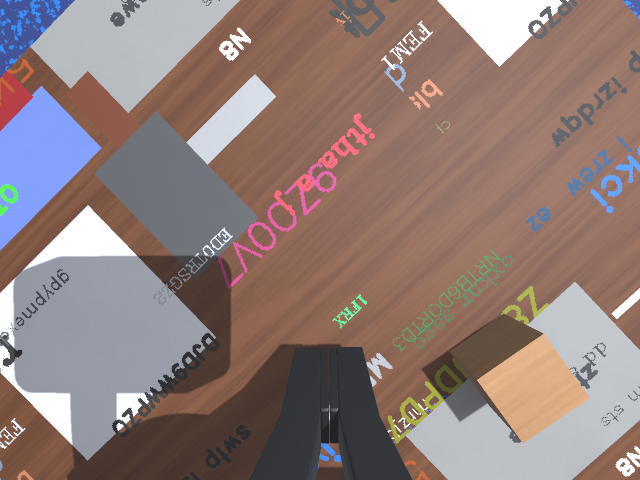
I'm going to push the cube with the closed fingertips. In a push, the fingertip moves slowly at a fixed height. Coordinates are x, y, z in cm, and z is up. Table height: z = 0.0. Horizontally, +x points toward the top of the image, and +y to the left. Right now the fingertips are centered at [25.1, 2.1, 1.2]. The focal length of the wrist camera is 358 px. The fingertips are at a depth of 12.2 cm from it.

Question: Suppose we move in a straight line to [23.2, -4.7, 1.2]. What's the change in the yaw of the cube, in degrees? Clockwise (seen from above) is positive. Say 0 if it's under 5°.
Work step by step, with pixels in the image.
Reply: The push goes from [328, 363] to [527, 420].
In the image, it goes mostly right.
The center of mass is at [512, 372].
The push's line passes below the center of mass.
Pushing right, below the center of mass, turns it counterclockwise.
Answer: -34

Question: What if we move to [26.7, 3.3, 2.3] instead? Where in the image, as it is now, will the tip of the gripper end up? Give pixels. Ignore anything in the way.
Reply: [288, 325]

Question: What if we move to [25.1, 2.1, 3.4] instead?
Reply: [329, 393]

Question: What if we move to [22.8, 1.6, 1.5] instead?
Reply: [342, 432]

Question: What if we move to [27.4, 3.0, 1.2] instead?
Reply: [300, 294]
